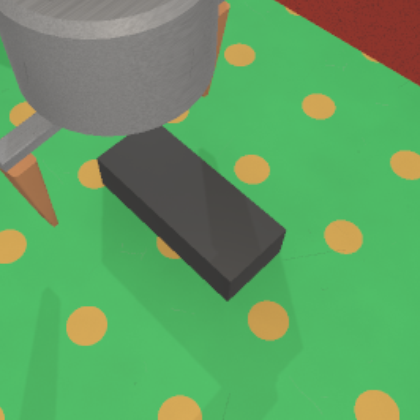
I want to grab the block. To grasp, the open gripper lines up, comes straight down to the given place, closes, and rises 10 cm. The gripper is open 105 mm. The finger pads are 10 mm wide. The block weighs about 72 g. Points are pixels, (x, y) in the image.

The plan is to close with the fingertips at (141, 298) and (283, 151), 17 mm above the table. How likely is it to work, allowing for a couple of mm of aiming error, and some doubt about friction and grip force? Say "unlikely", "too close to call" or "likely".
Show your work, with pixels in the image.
Way in: clear.
The fingers overlap it by 6 mm from their tips.
Width at the pads: 37 mm
Once gripped, the pads press on it head-on.
Weight: about 72 g
Center of mass: (187, 205), 18 mm horizontally from the middle of where it's gripped
The pads can hold that.
Answer: likely
